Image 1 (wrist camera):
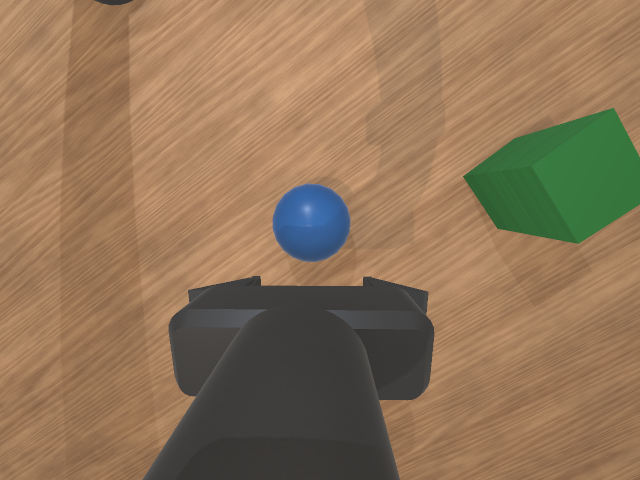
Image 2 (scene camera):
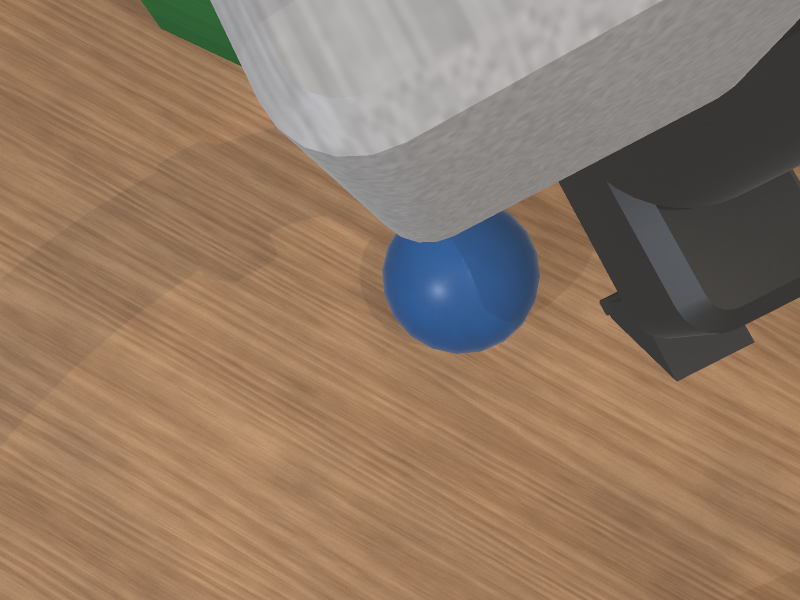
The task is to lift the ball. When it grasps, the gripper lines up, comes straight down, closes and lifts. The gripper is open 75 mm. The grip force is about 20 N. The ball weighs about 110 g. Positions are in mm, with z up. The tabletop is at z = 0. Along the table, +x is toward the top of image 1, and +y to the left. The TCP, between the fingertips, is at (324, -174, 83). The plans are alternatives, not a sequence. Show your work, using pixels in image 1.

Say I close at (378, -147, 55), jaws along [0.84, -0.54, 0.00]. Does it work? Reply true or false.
Open fingertips: (257, 244) and (304, 166)
Their height above the table: 55 mm
Way in: clear.
The fingers overlap it by 4 mm from their tips.
They meet a corner or a slope.
That's too steep for friction to hold.
Answer: false

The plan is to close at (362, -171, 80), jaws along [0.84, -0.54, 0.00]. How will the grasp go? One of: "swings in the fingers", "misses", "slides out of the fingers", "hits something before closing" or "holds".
Open fingertips: (281, 272) and (335, 185)
Their height above the table: 80 mm
Way in: clear.
Between the pads: nothing. They close 9 mm short of it.
Answer: misses

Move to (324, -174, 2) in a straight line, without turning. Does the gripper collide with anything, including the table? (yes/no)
Path of the gripper's tip: (311, 282) to (316, 255)
Height above the table: 83 mm to 2 mm
After 69 mm, the body of the gripper hits the ball at (312, 253).
Answer: yes

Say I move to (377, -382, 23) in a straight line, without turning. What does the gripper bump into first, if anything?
Path of the gripper's tip: (311, 282) to (538, 206)
Height above the table: 83 mm to 23 mm
After 132 mm, a finger hits the block at (568, 227).
Answer: The block
